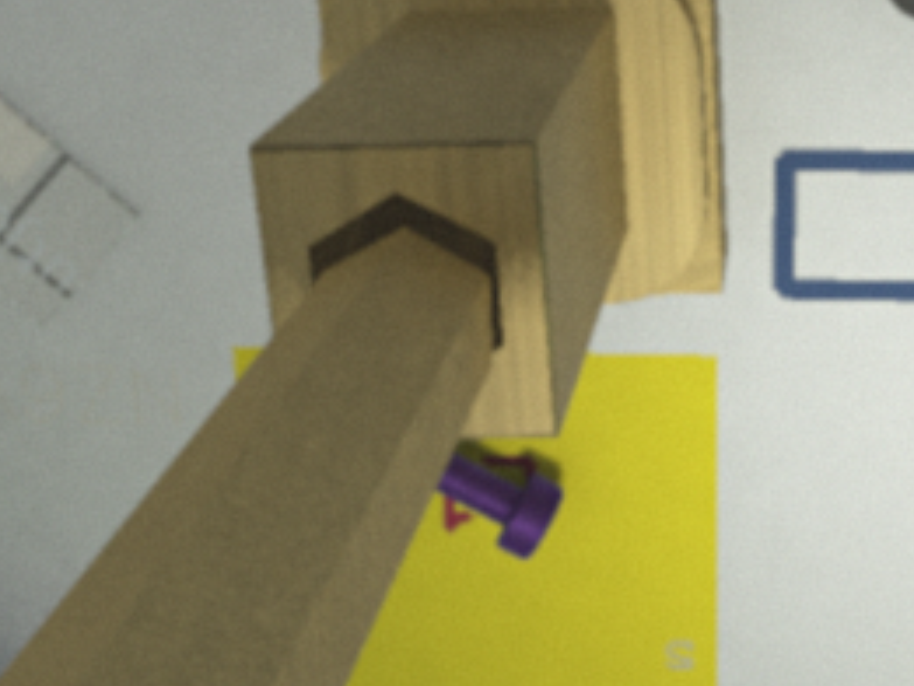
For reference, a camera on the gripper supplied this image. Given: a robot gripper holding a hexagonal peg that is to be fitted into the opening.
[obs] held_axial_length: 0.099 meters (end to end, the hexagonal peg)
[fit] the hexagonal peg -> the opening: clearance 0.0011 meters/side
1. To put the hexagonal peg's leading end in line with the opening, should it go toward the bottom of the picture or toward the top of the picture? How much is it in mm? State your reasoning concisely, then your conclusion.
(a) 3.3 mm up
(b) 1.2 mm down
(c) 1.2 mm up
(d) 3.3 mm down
Tip at [409, 318], opening at [406, 296]
Gap along the axis ≈ 2.3 mm
Pushed straight in, it lands at [414, 310]
Its miss has a component of 13.2 px toward the bottom of the picture
Scale that way ≈ 11.31 px/mm
Offset = 13.2 / 11.31 = 1.2 mm
Answer: c
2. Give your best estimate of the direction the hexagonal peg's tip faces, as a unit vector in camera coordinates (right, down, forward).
[0.00, -0.36, 0.93]
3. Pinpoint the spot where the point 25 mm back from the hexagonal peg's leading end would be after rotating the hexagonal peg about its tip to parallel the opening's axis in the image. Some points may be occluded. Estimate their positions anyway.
[341, 427]
